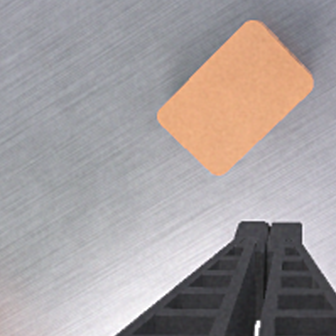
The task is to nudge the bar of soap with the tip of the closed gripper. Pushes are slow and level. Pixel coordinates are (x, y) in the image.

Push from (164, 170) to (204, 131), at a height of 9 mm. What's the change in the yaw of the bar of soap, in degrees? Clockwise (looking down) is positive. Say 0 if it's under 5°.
0
